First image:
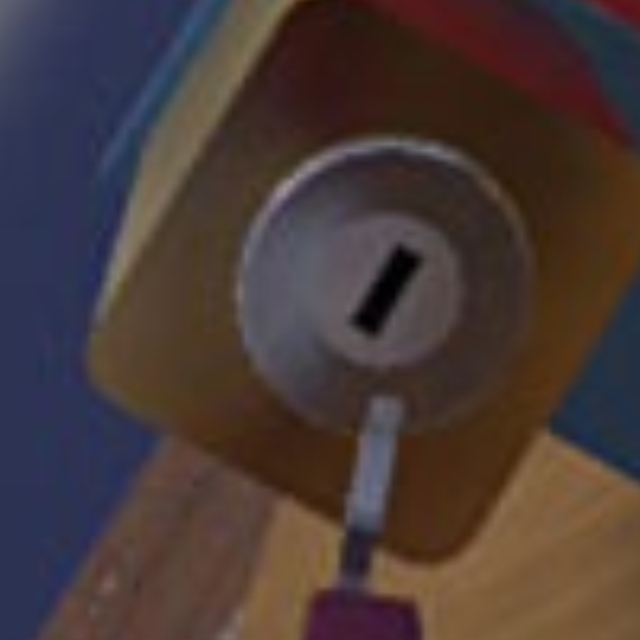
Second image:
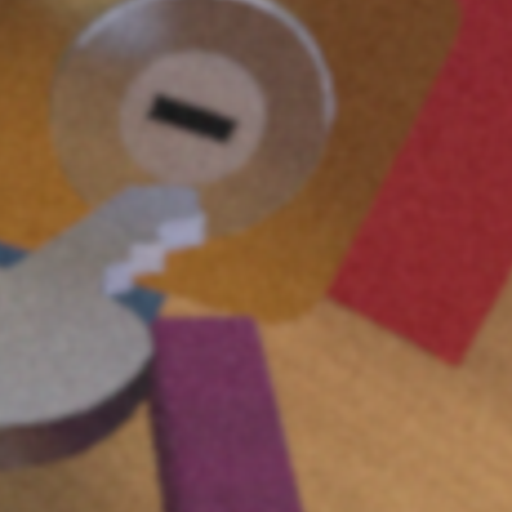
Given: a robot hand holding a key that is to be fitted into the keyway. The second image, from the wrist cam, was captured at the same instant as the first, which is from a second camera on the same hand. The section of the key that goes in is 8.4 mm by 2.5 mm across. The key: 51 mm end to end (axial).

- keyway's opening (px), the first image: (386, 290)
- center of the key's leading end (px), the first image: (385, 407)
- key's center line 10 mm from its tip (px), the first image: (362, 522)
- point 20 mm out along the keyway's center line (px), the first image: (397, 392)
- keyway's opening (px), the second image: (192, 119)
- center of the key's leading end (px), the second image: (184, 200)
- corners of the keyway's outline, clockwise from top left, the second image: (156, 91), (239, 120), (227, 146), (144, 118)
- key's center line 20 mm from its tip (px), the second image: (82, 275)
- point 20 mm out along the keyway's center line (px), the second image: (217, 219)
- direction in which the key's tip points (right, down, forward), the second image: [0.52, -0.34, 0.78]
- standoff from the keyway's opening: 17 mm
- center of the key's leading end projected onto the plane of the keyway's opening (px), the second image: (165, 115)
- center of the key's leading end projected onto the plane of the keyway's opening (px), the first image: (376, 317)
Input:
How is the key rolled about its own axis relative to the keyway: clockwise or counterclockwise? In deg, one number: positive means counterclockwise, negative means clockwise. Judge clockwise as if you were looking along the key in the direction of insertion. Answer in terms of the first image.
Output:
+20.2
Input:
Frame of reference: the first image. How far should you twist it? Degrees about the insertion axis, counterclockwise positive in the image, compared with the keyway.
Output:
-20.2
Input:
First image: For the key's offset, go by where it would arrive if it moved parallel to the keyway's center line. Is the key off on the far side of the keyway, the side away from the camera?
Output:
Yes
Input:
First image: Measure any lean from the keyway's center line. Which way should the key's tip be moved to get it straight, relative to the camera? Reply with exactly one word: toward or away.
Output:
away
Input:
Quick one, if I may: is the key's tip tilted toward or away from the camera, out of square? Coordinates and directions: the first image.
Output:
Toward
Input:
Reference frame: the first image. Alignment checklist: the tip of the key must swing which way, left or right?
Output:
left
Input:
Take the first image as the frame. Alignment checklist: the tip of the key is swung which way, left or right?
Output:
right
